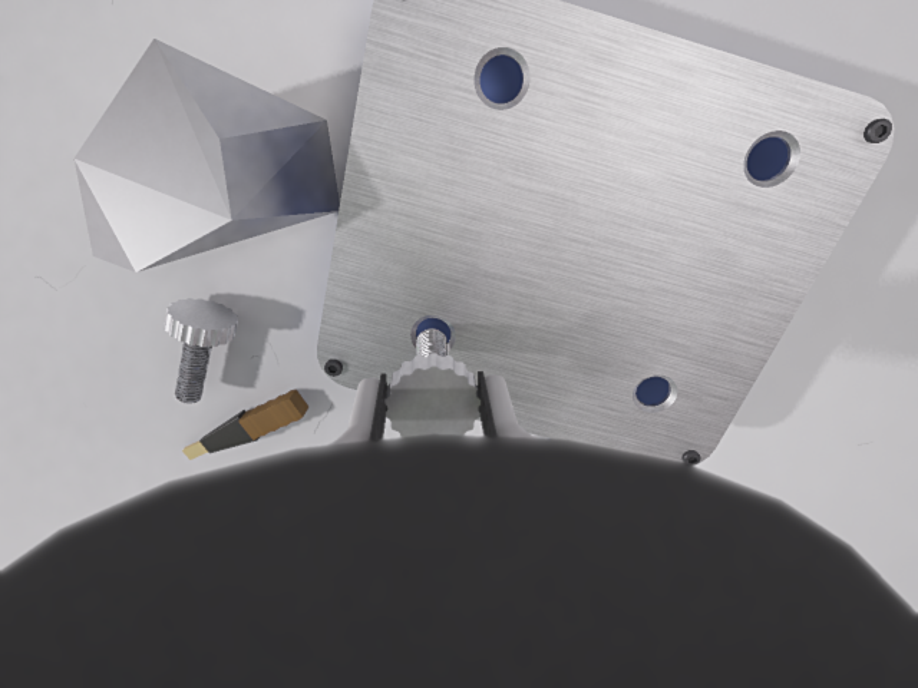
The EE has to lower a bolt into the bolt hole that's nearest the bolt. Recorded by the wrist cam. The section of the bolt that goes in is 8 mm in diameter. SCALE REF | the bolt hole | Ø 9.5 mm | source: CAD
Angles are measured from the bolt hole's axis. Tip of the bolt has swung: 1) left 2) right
1

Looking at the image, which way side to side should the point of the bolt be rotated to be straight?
Right

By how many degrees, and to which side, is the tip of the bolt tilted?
6° to the left
